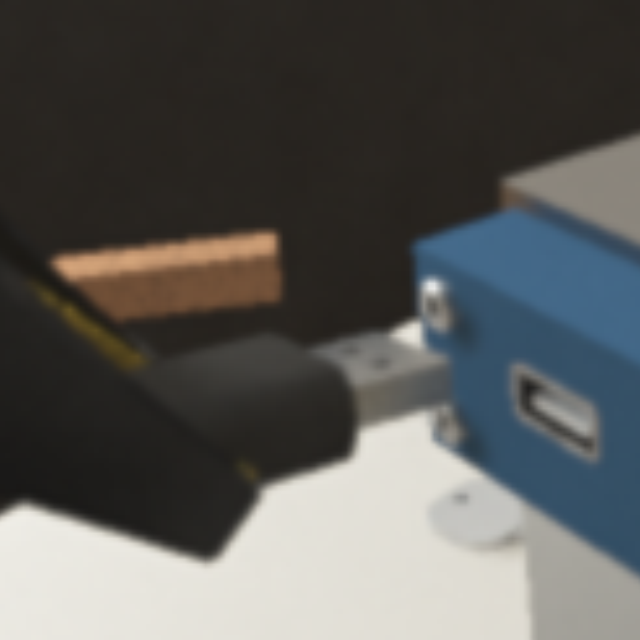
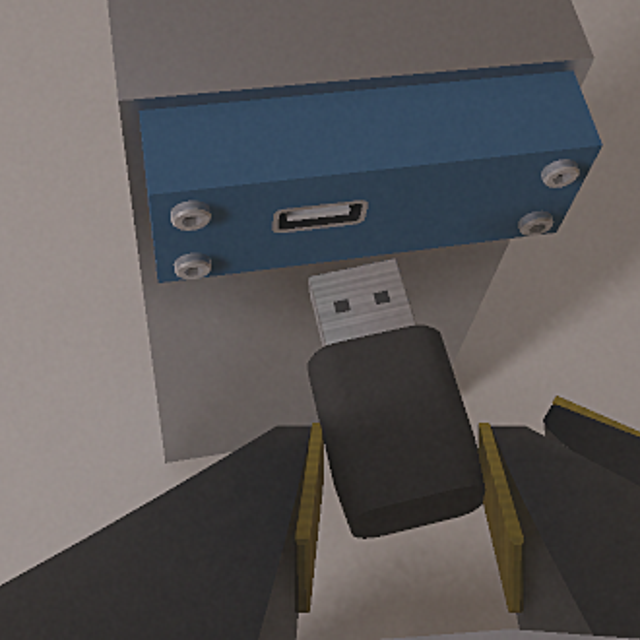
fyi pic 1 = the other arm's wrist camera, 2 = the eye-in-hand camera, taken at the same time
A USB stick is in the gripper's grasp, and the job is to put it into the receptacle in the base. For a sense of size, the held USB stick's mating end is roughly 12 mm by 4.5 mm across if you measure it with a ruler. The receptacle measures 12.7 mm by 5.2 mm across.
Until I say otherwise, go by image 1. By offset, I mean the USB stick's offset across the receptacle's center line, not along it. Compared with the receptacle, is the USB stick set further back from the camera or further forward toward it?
Further forward
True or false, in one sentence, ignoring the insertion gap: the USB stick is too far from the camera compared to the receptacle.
False, it is not too far from the camera.
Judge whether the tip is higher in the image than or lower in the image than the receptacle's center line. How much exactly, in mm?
higher, 10 mm
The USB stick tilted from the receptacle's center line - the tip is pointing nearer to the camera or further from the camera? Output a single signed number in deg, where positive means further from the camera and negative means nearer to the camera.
5
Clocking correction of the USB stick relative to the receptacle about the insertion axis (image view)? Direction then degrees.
CW 7 deg
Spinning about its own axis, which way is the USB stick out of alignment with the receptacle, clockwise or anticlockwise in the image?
It's out anticlockwise.
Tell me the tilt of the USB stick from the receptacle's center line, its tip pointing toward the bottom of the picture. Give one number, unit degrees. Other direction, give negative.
5
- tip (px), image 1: (416, 366)
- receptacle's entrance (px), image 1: (554, 411)
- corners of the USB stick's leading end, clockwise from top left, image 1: (380, 330), (452, 358), (454, 404), (383, 373)
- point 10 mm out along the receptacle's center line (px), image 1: (478, 445)
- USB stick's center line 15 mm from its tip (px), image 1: (283, 403)
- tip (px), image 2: (352, 275)
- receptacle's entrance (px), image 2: (320, 216)
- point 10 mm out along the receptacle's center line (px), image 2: (332, 274)
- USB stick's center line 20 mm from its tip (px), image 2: (389, 407)
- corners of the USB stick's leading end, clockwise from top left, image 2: (307, 275), (396, 257), (396, 276), (309, 294)
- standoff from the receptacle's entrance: 17 mm
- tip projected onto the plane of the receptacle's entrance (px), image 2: (329, 172)
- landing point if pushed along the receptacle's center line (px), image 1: (552, 311)
